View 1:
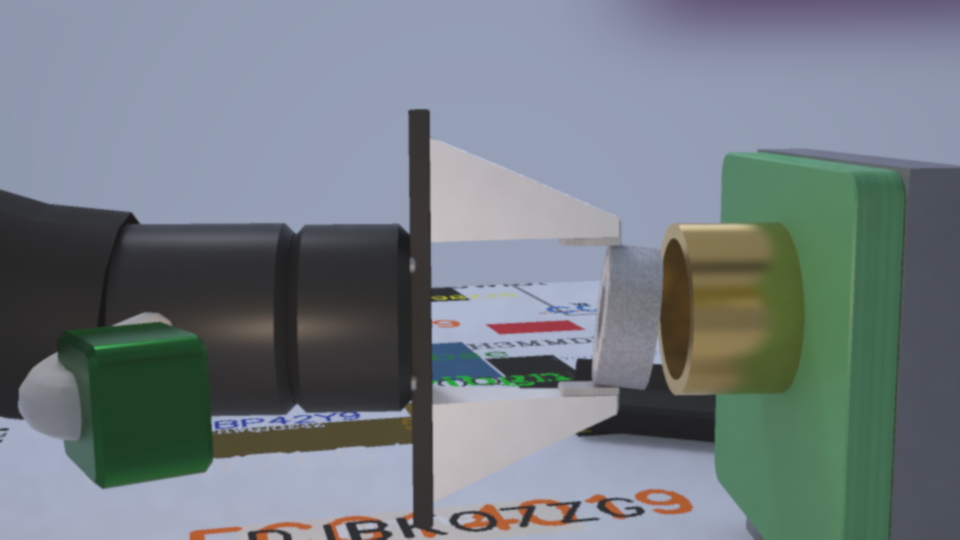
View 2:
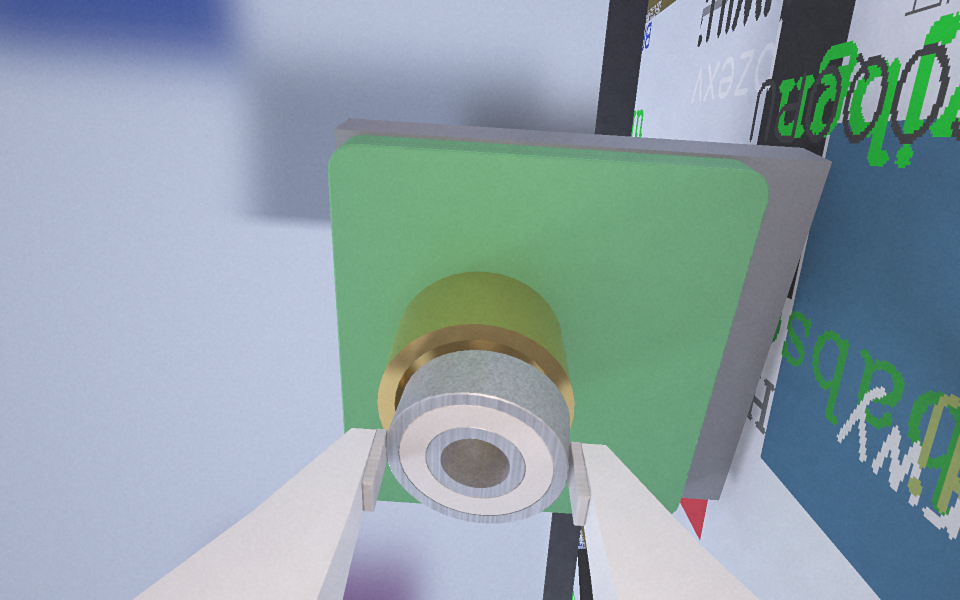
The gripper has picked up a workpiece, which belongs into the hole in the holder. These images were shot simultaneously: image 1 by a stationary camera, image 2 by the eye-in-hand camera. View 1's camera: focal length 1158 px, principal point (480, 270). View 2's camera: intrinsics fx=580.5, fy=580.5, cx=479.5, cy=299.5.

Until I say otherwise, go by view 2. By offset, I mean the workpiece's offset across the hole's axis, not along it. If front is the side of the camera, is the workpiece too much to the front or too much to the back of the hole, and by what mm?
Too much to the front, 3.4 mm.

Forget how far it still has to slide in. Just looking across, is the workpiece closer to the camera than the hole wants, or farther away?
closer

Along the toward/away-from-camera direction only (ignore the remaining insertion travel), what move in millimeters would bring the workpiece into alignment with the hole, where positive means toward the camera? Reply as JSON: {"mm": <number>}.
{"mm": -3.4}

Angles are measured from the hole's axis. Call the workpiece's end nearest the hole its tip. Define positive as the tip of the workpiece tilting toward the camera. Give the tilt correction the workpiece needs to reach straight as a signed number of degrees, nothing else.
-5.8

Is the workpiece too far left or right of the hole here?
right

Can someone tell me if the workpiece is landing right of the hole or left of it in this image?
It's landing right of it.

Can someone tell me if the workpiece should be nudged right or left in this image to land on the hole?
It should be nudged left.

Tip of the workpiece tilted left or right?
Right

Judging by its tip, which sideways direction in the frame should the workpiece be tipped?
Left
